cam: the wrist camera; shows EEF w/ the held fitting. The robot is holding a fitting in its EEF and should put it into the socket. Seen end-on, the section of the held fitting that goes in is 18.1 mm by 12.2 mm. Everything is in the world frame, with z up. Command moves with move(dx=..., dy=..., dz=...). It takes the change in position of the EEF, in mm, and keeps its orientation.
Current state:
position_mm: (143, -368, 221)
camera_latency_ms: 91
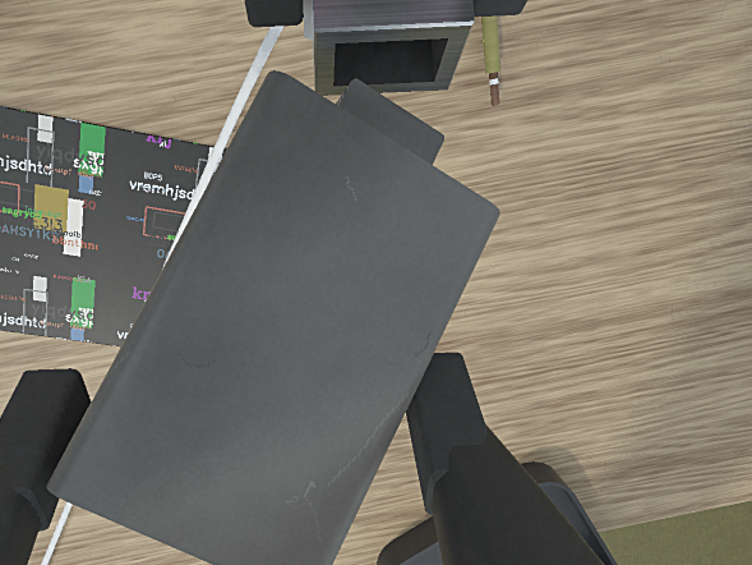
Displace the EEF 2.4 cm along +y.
move(dx=0, dy=24, dz=0)
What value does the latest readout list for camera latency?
91 ms
